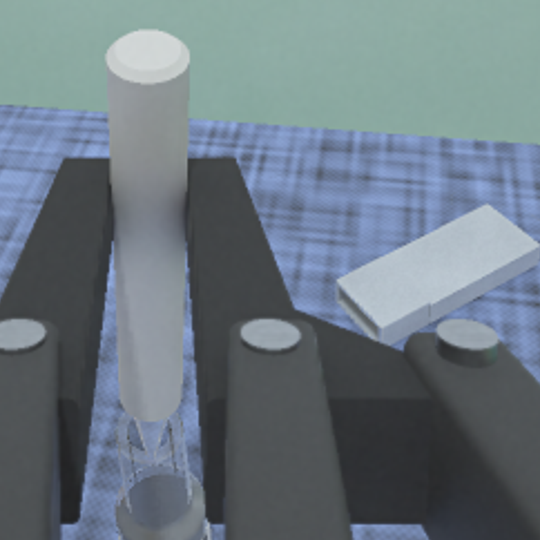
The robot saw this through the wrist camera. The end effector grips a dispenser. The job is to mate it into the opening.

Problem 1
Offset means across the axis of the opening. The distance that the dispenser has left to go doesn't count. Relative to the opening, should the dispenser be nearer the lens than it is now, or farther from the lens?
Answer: Farther
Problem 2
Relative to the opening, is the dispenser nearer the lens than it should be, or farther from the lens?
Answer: Nearer
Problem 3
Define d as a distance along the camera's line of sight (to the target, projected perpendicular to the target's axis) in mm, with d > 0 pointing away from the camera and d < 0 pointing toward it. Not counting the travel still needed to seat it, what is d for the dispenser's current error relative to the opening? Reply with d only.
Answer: -4.7
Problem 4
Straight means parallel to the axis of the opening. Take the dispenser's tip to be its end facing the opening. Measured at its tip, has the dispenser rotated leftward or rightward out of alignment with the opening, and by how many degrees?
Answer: Leftward, 5°
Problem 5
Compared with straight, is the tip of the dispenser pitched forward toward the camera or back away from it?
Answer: The tip is pitched back away from the camera.
